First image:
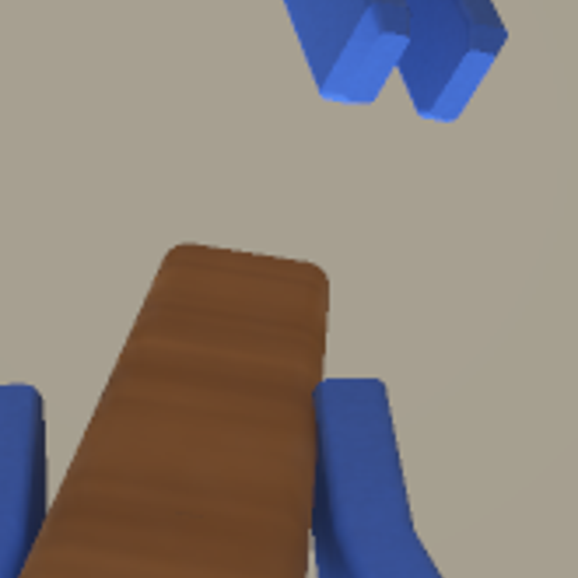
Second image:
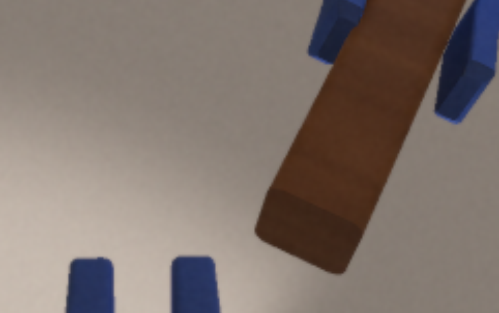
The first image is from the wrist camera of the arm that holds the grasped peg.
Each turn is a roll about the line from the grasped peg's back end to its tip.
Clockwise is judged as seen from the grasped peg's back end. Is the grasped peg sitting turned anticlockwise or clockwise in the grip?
clockwise

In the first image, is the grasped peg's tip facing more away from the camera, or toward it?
away

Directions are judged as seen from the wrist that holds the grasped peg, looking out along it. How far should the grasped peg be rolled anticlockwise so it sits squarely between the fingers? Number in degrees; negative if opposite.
9
